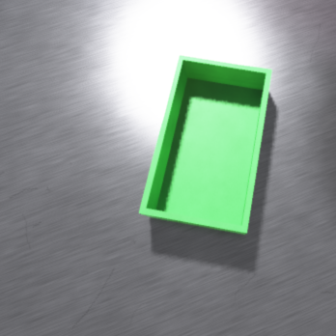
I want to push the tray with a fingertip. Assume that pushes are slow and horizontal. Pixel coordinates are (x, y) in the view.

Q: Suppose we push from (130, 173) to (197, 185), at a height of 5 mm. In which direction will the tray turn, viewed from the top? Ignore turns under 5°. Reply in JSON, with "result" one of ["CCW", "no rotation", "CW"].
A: {"result": "CCW"}

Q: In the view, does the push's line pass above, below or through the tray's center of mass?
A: Below it
